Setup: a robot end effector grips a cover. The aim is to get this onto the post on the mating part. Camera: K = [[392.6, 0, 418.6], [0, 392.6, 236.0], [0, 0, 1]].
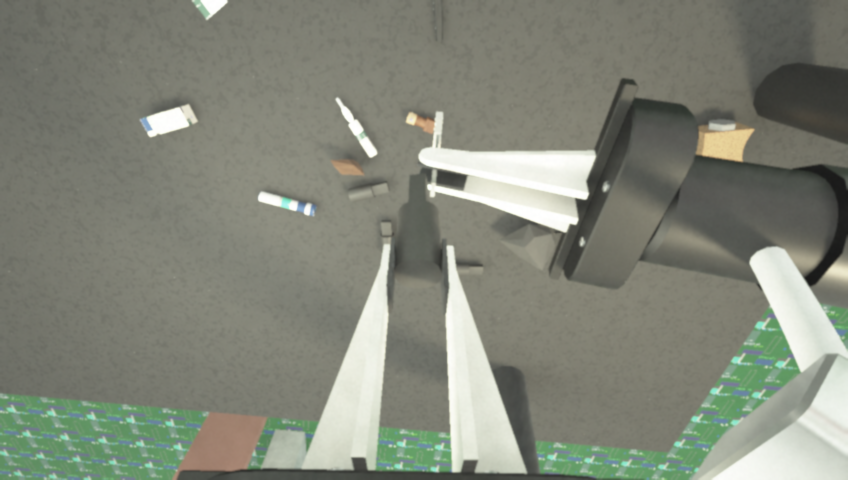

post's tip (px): (432,189)
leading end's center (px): (419,184)
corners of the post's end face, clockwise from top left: (431,182), (435,183), (434,196), (430,196)
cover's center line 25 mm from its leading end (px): (419,220)
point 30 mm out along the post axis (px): (429,224)
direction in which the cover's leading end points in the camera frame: [0.01, -0.75, 0.66]
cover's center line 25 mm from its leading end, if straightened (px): (415,213)
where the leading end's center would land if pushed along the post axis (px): (420,181)
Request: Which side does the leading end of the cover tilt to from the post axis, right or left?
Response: left
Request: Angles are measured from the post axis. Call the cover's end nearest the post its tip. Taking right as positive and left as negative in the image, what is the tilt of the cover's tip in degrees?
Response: -4°
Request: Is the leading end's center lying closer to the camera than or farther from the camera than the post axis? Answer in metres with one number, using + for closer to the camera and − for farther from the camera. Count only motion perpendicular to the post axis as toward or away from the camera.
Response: 0.0045
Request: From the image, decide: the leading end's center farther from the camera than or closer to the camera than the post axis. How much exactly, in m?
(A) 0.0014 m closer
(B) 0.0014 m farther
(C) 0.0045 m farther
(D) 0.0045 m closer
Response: D
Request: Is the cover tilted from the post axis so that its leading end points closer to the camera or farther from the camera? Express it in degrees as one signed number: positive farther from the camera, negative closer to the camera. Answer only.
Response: -10
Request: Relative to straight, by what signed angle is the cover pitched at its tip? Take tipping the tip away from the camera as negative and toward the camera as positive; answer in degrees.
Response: +10°
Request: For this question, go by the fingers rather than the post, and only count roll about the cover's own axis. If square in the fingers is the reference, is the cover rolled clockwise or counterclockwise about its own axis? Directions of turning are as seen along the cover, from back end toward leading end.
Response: counterclockwise
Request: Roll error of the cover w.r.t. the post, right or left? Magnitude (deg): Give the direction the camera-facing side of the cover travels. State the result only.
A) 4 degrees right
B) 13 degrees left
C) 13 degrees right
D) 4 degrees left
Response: B
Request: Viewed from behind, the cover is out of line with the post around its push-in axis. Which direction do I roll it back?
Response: Clockwise
